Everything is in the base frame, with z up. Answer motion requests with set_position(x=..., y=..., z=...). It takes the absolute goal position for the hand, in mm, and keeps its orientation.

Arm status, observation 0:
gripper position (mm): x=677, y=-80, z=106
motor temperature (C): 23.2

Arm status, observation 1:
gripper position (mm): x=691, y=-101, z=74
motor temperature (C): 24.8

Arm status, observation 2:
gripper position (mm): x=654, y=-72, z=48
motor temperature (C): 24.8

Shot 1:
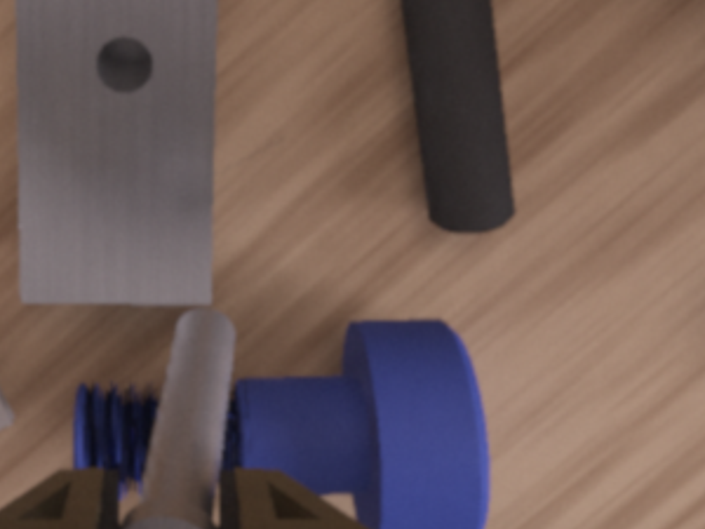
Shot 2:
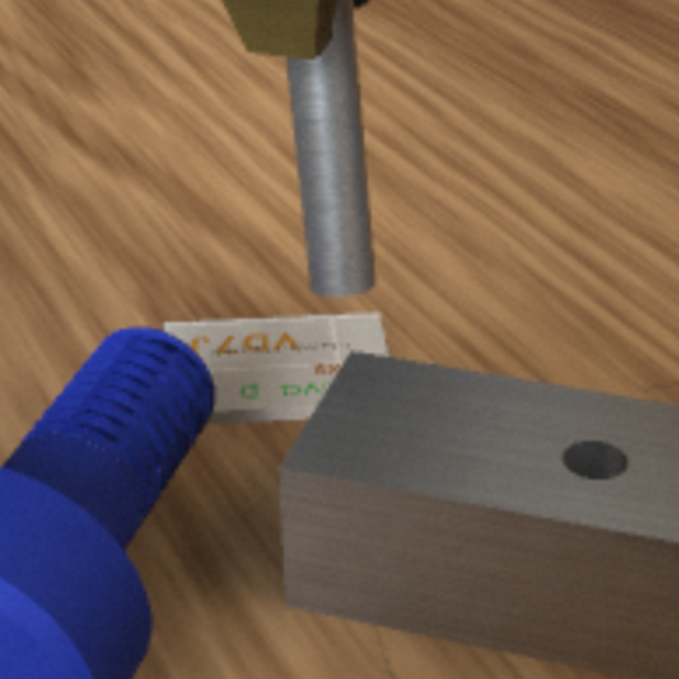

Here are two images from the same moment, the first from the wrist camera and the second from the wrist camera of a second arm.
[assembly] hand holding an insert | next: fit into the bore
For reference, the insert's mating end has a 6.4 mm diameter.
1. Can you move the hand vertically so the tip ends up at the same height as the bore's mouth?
set_position(x=654, y=-72, z=26)
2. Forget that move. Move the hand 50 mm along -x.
set_position(x=604, y=-72, z=48)
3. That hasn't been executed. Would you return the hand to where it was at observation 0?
set_position(x=677, y=-80, z=106)
